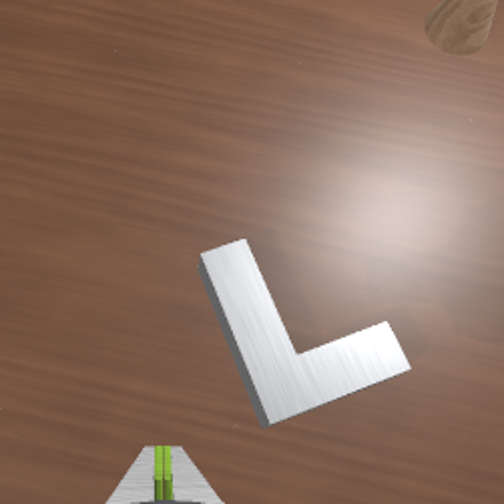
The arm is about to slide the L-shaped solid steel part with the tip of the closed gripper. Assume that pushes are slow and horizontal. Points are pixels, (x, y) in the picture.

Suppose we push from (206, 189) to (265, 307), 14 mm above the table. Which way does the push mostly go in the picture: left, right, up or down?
down

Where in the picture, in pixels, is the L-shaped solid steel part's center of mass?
(285, 344)

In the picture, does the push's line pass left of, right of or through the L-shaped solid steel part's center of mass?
Through it

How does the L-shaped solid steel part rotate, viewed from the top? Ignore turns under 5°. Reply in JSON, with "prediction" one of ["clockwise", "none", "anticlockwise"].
{"prediction": "none"}
